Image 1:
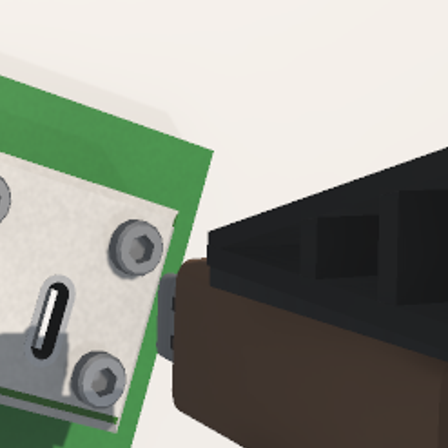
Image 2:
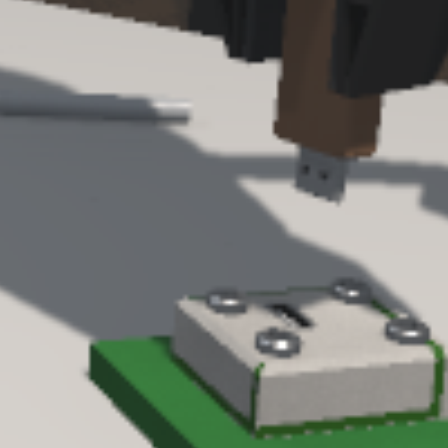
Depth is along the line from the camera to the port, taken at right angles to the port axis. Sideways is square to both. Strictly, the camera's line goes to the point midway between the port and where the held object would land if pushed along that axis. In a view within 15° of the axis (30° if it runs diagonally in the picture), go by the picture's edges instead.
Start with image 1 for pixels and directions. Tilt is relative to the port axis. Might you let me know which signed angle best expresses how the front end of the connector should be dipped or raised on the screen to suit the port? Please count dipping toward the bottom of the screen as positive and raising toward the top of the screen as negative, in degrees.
+2°
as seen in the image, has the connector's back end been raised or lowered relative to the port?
it's been lowered.
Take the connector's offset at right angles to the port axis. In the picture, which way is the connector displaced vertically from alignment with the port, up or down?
Up
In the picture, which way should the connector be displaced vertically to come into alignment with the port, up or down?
Down
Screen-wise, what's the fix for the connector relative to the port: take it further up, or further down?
Take it further down on the screen.
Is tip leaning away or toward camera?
away
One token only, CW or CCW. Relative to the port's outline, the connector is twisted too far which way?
CCW
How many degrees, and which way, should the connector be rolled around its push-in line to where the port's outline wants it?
17° clockwise.
